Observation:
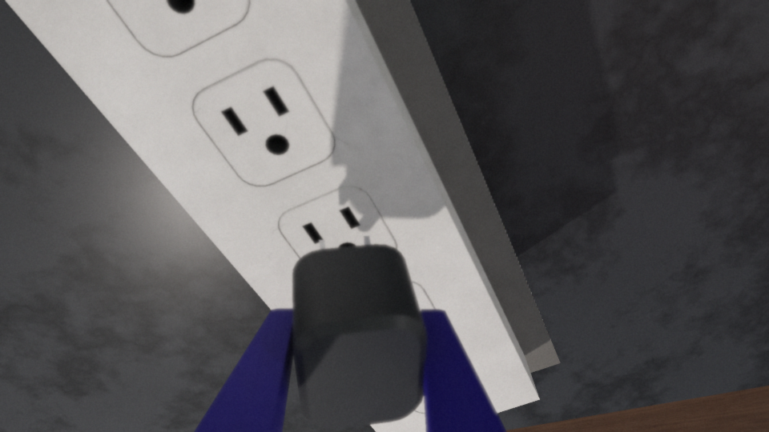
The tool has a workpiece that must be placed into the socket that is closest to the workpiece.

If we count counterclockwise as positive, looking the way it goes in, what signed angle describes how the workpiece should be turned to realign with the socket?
24.8°
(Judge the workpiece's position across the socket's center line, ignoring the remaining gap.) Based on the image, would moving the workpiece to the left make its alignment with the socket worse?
No
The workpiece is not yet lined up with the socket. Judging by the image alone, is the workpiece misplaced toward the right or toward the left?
Toward the right
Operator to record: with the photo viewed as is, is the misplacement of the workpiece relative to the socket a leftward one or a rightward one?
Rightward
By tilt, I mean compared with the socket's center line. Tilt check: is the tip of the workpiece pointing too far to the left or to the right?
left
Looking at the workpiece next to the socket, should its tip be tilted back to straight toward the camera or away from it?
Its tip should be tilted back toward the camera.
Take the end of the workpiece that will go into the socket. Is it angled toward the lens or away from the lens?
Away from the lens
